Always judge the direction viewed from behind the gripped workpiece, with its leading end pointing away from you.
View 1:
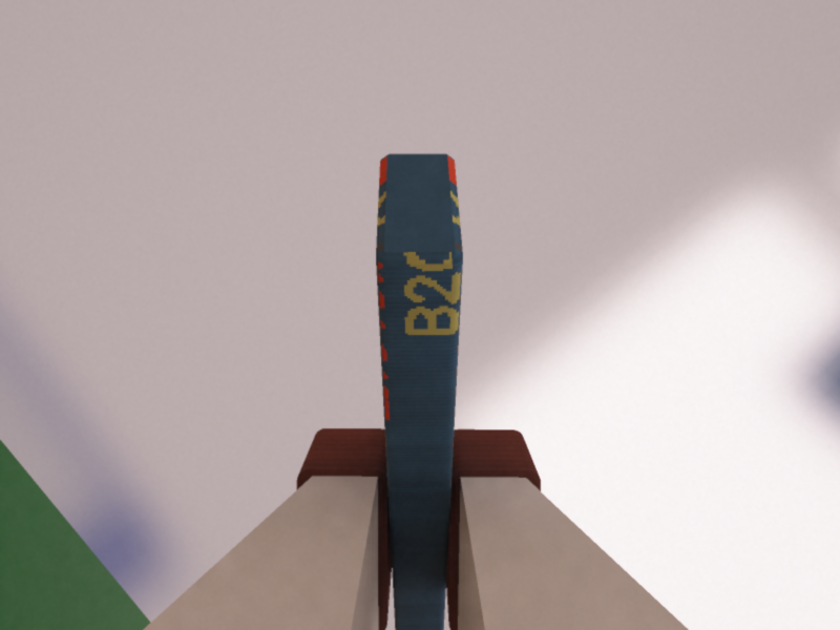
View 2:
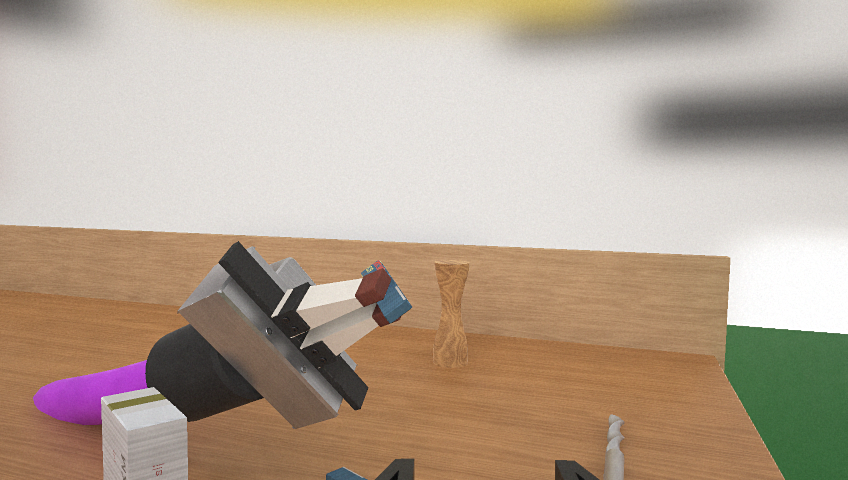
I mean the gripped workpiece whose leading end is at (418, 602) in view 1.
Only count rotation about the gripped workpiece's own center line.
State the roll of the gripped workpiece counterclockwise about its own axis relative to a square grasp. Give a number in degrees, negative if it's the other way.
1
